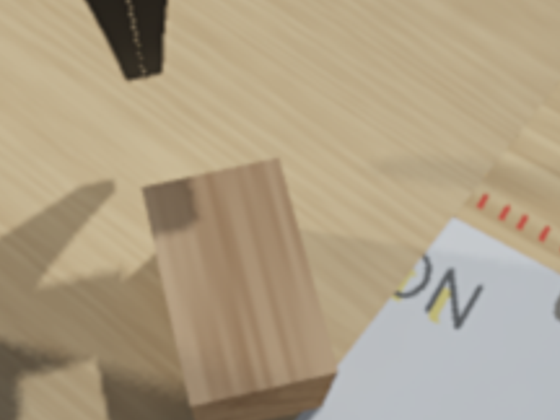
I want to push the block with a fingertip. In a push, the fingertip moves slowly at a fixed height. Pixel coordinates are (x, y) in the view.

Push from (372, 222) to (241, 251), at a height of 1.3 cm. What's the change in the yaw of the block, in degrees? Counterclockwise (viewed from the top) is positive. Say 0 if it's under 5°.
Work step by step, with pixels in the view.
In the view, it goes mostly left.
The center of mass is at (237, 303). Projected to the push's height, it's at (237, 311).
The push's line passes above the center of mass.
Pushing left, above the center of mass, turns it counterclockwise.
Answer: 28
